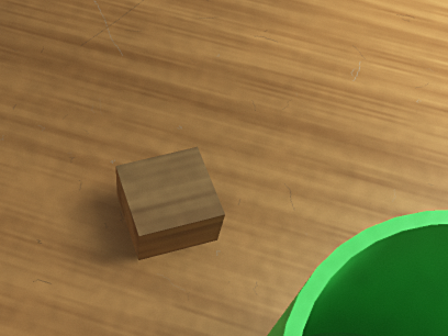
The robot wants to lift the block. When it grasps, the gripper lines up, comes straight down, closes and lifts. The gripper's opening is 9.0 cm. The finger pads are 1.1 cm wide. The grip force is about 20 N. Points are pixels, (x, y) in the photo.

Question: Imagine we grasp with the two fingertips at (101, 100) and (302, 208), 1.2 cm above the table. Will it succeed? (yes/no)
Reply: no
